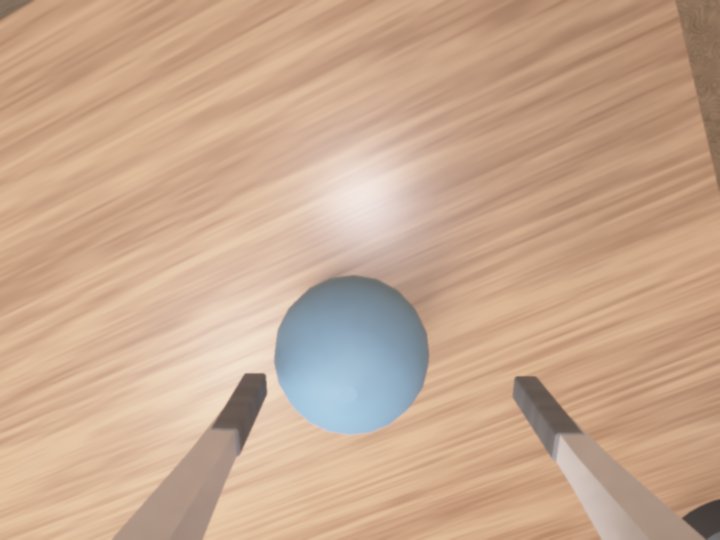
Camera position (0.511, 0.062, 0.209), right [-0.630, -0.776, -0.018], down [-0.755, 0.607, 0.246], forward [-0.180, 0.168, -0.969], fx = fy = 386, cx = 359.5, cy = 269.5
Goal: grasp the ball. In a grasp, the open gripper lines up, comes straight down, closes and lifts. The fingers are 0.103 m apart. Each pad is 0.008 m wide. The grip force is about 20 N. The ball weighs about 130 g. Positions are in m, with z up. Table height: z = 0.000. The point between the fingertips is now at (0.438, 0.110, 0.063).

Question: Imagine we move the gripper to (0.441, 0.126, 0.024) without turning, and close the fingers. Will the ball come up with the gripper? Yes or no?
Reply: Yes

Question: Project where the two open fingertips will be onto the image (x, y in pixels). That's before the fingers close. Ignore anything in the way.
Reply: (259, 357) and (455, 359)

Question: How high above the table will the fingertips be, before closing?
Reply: 0.024 m

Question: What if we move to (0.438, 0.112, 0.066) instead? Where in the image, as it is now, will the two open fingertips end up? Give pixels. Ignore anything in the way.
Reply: (261, 390) and (510, 393)

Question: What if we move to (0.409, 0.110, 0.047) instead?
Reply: (316, 407) and (533, 410)

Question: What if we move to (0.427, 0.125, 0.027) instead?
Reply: (276, 378) and (473, 380)

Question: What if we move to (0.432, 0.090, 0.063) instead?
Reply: (312, 367) and (561, 370)
